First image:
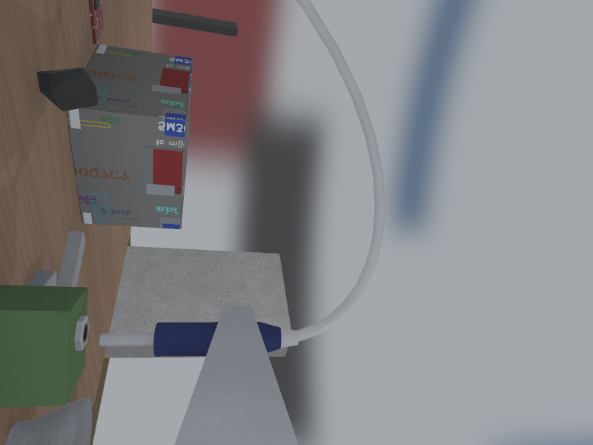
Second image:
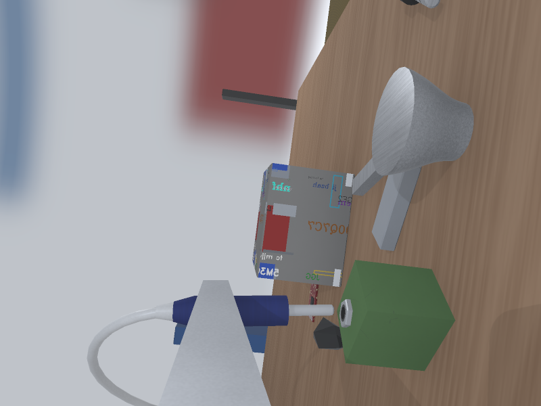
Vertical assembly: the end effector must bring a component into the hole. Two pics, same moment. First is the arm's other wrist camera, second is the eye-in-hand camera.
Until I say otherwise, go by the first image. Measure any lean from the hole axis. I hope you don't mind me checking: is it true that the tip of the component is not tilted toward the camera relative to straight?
Yes

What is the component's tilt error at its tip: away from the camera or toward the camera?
The tip is off by 7° away from the camera.

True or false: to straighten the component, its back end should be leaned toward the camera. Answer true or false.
false

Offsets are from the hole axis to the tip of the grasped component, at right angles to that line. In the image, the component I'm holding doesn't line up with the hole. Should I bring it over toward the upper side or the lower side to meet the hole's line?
upper

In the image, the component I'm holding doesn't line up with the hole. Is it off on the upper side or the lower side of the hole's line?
lower
